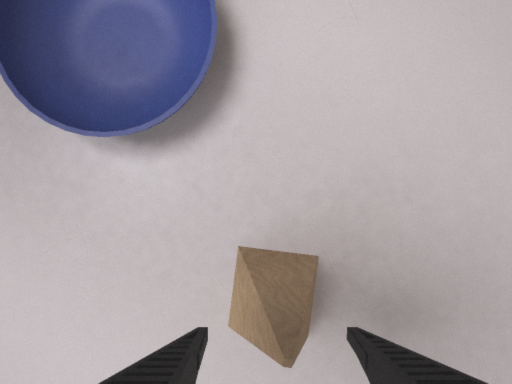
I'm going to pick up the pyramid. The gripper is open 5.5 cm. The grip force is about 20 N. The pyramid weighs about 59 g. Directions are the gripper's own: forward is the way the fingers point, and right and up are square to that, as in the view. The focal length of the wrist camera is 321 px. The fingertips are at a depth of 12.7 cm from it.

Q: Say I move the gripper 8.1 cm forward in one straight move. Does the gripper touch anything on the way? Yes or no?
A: Yes

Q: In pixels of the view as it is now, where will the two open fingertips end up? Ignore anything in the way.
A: (225, 277) and (310, 277)
